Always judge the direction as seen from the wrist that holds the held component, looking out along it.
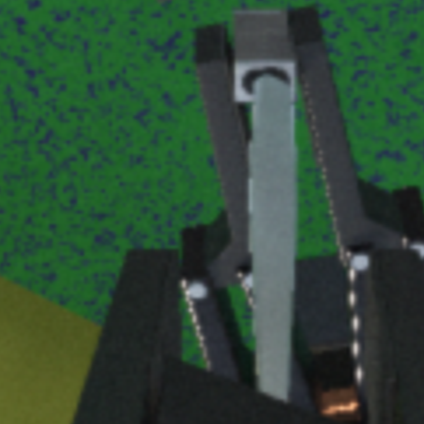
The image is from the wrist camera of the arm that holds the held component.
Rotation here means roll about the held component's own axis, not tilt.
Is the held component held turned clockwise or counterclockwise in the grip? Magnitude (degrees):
Clockwise, 25 degrees
